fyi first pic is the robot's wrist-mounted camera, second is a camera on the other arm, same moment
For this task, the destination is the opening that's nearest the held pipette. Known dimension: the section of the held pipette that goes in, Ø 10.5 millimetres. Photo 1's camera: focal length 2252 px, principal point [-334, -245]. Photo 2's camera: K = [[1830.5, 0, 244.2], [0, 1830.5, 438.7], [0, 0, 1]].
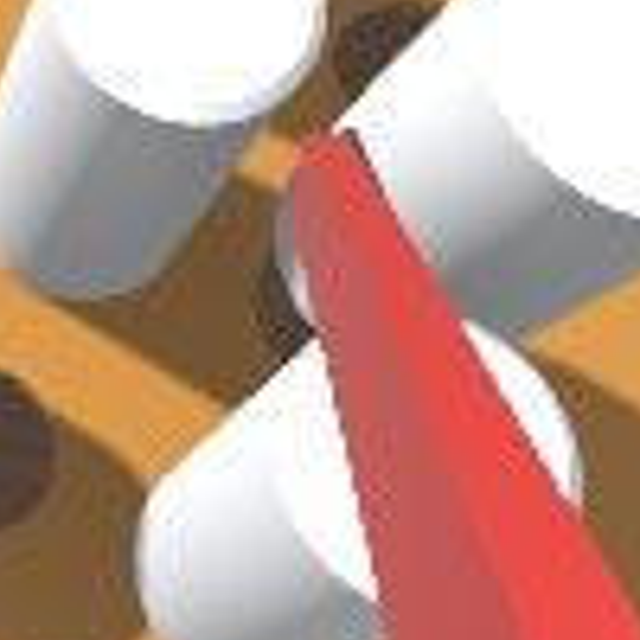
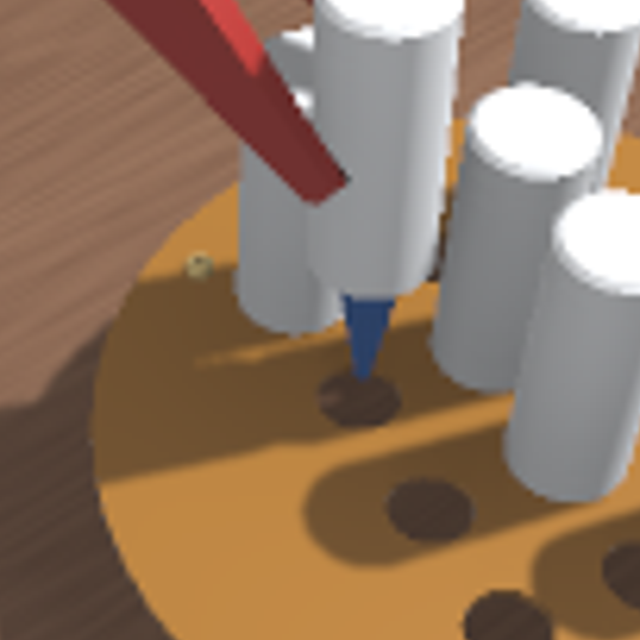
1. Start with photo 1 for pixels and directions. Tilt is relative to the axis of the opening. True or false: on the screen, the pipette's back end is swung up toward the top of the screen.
False
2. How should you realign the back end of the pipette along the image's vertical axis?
Tilt it up
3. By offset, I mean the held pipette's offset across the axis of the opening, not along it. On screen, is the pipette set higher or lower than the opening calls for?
lower
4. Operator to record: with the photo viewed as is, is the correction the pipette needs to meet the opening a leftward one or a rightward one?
Rightward
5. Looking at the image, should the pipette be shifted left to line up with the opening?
No
